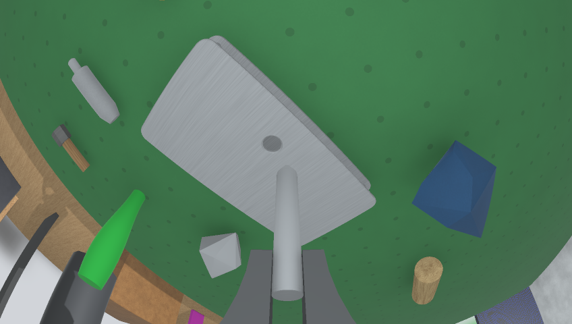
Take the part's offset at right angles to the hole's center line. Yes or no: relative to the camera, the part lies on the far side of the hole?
Yes
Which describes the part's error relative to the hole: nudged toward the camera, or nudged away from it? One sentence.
It's nudged away from the camera.
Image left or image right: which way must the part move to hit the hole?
Image left
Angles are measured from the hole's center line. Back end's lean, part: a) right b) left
a
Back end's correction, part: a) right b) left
b
